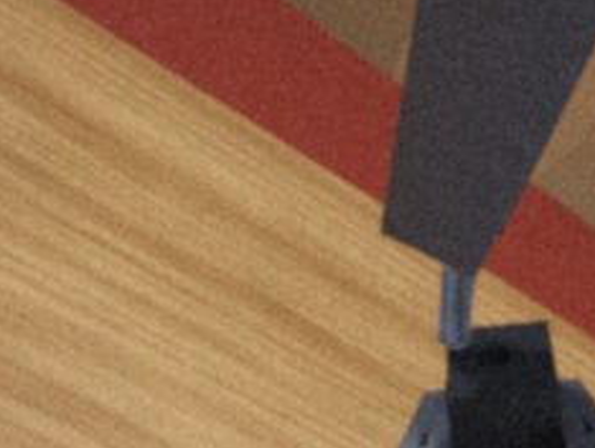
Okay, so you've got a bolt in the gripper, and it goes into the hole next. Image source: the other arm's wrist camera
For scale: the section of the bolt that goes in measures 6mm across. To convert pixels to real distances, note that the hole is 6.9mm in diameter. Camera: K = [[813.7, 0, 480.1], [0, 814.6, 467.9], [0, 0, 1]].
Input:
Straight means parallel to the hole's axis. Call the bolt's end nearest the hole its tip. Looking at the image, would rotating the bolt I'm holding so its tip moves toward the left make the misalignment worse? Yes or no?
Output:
Yes
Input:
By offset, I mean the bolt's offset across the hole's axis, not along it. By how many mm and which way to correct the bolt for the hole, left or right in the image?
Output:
6.9 mm right
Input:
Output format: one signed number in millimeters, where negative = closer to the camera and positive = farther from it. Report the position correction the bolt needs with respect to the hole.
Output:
-2.9
